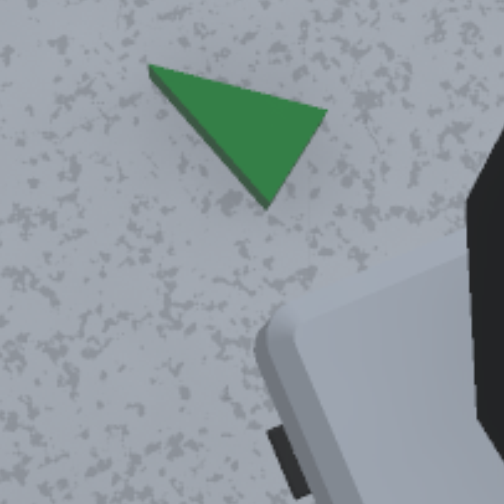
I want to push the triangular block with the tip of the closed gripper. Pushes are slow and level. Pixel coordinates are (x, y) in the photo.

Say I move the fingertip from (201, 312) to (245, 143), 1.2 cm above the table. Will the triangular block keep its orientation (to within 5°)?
No.
